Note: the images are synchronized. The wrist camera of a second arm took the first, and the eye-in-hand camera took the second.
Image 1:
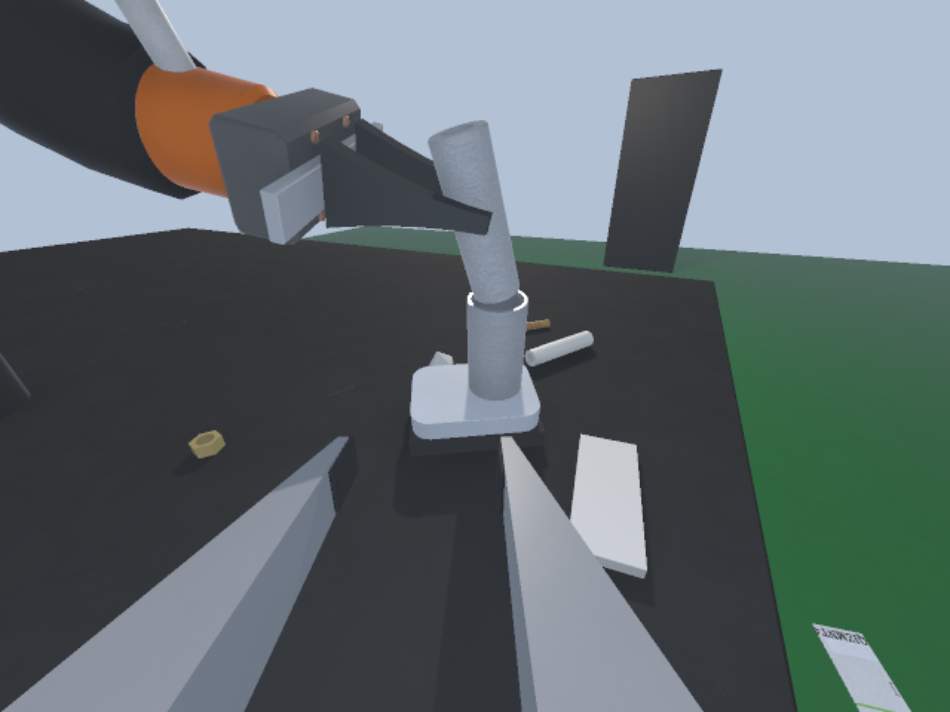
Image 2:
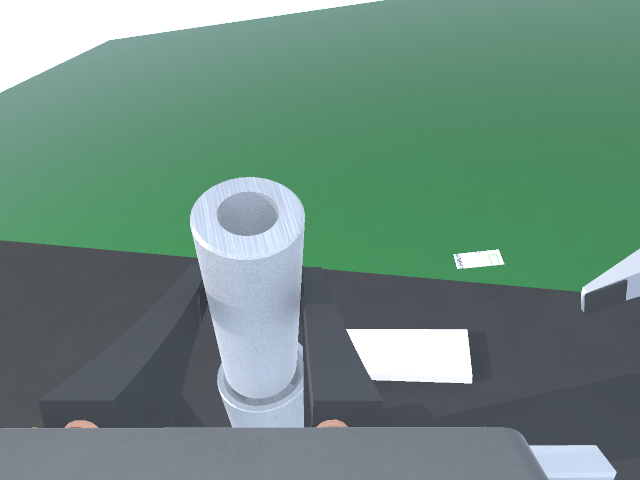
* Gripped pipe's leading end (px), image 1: [496, 289]
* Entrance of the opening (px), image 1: [497, 298]
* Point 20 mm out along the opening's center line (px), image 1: [498, 266]
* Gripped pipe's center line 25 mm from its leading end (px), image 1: [486, 251]
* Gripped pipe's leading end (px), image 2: [260, 362]
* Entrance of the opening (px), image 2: [264, 369]
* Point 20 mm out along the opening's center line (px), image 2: [255, 335]
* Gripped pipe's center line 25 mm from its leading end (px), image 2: [257, 330]
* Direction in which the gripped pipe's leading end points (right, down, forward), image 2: [-0.07, 0.65, 0.76]
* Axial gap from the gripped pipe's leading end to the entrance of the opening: 5.3 mm
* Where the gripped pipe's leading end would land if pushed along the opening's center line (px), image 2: [262, 371]
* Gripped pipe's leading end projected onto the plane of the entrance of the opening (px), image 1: [496, 298]

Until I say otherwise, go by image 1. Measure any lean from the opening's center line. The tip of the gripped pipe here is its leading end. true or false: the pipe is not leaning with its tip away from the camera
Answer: false

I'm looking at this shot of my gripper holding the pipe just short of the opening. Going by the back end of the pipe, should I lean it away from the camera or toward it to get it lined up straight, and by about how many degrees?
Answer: Away from the camera, 7°

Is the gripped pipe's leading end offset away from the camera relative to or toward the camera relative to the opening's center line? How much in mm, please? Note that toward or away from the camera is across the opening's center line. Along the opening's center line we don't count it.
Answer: 0.5 mm away

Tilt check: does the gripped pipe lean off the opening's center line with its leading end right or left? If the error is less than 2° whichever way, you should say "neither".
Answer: Right

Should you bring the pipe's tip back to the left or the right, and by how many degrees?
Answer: The left, 14°
